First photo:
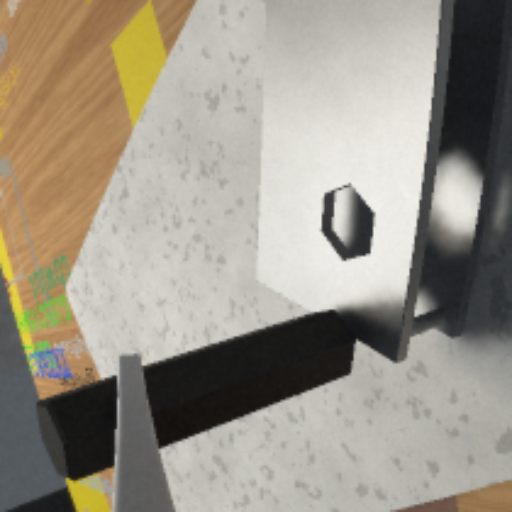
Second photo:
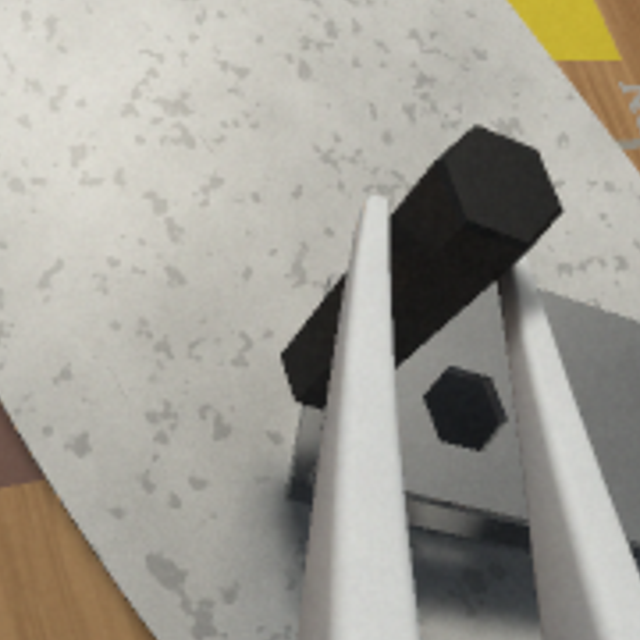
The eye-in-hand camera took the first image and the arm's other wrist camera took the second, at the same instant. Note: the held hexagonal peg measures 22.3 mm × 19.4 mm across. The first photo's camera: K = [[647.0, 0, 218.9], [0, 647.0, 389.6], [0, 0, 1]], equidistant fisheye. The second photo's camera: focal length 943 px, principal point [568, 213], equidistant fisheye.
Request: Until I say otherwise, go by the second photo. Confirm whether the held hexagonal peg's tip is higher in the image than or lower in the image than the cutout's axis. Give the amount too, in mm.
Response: Higher, 0.9 mm
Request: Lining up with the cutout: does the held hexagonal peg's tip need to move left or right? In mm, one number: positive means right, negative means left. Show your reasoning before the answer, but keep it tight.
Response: Tip at [324, 371], cutout at [466, 408]
Gap along the axis ≈ 2.0 mm
Pushed straight in, it lands at [322, 374]
Its miss has a component of 147.6 px left
Scale that way ≈ 4.06 px/mm
Offset = 147.6 / 4.06 = 36.4 mm
So: +36.4
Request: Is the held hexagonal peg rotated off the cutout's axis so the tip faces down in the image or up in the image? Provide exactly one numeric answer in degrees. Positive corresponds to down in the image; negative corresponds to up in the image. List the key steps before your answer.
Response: Tip at [324, 371]
50 mm back along its center line: [407, 283]
If it were straight, that would be at [405, 285]
The difference has a component of 2.0 px up in the image
At about 4.91 px/mm, that's 2.0 / 4.91 = 0.4 mm
Its rear end leans asin(0.4 / 50) = 0° that way
So: 0
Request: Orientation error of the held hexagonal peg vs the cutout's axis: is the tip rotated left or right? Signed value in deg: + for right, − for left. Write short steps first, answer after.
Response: Tip at [324, 371]
50 mm back along its center line: [407, 283]
If it were straight, that would be at [405, 285]
The difference has a component of 2.4 px right
At about 5.24 px/mm, that's 2.4 / 5.24 = 0.5 mm
Its rear end leans asin(0.5 / 50) = 1° that way, so its tip points left
So: -1
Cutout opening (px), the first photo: [346, 223]
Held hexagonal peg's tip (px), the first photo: [333, 341]
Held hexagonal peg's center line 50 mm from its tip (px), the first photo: [189, 392]
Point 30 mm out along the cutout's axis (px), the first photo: [260, 242]
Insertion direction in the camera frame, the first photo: [0.83, -0.31, 0.47]
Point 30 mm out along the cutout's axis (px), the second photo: [524, 368]
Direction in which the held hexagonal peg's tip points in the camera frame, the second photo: [-0.51, 0.46, 0.73]
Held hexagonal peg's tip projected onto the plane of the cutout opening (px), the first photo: [338, 340]
